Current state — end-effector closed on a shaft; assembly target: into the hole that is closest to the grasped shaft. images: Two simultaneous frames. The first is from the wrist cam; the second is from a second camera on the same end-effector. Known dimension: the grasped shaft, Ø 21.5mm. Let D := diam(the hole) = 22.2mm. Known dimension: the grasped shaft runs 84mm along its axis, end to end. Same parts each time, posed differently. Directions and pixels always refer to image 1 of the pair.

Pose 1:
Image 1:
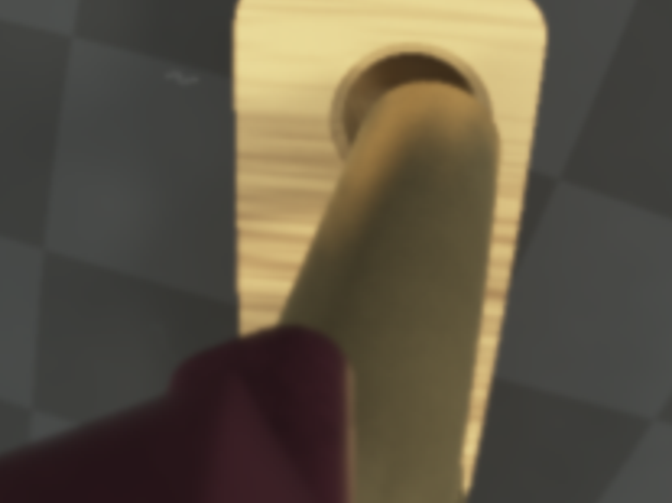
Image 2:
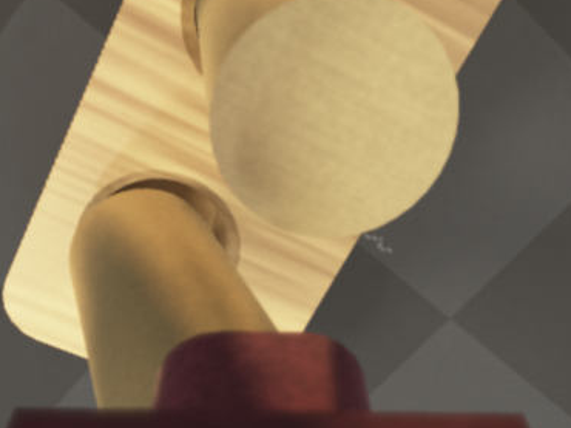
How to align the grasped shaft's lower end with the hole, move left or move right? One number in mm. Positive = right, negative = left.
-2.6
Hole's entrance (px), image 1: (411, 121)

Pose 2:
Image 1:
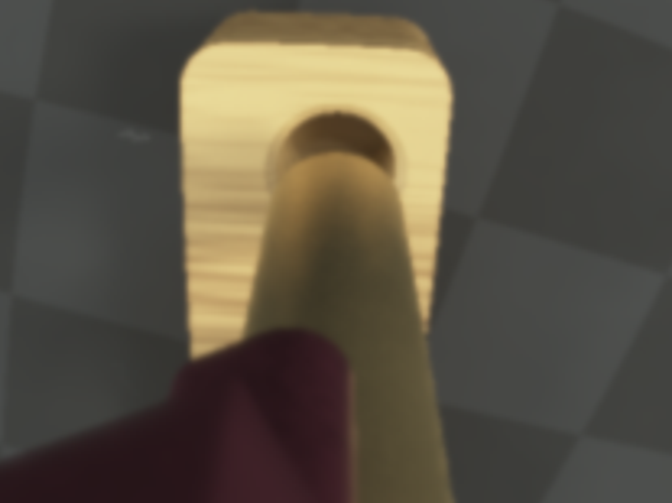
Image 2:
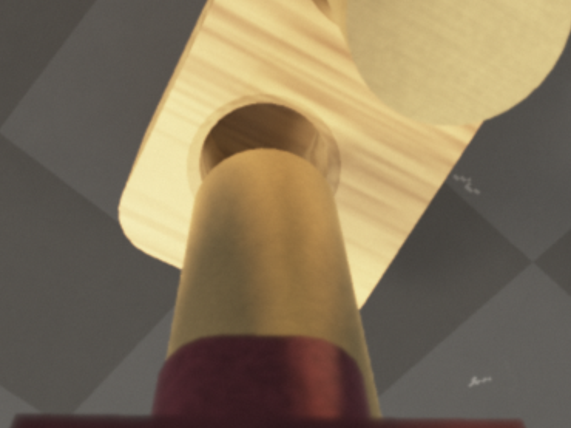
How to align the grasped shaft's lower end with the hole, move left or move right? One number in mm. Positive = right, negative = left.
0.0
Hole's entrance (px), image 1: (336, 172)
